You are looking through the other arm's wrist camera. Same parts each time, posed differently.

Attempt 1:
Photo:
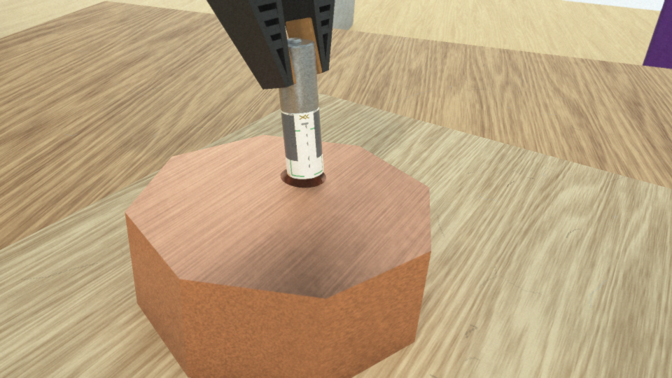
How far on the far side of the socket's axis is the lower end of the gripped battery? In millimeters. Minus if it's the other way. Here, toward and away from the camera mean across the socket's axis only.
1.6
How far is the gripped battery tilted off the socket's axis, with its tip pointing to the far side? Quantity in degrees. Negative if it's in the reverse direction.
-4
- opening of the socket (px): (303, 176)
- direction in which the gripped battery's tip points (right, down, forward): [0.05, 0.90, 0.44]

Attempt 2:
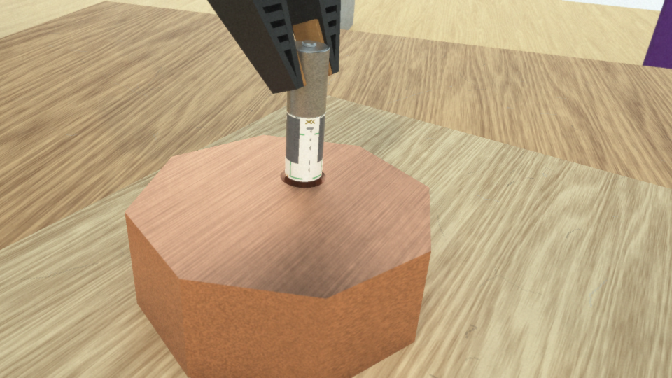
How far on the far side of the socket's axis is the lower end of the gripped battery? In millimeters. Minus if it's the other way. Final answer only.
0.0
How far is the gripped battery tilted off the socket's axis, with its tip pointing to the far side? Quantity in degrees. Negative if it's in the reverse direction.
0
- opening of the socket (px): (303, 176)
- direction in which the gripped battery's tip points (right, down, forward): [-0.07, 0.87, 0.50]

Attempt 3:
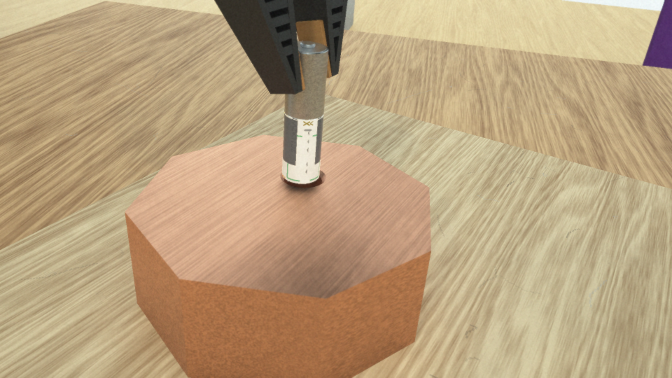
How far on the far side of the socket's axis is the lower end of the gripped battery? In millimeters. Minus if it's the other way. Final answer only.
-2.3
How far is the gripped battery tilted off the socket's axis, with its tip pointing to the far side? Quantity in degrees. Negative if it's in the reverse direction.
0
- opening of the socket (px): (303, 176)
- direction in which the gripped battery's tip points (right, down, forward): [-0.08, 0.86, 0.50]

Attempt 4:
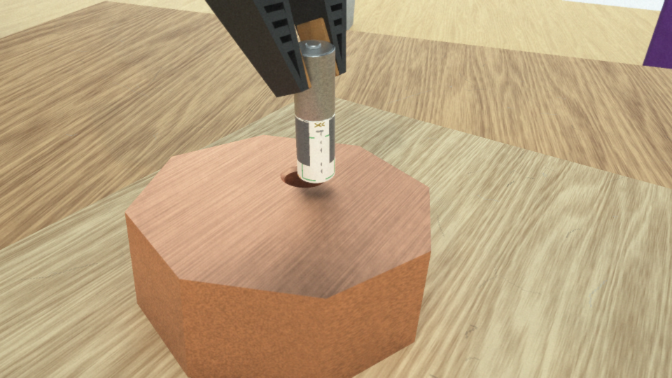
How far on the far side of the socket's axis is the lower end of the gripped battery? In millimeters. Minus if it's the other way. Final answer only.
-4.1
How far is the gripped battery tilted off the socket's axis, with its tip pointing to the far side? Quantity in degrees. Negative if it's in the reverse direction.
6
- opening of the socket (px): (303, 176)
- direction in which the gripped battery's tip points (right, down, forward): [0.00, 0.81, 0.59]
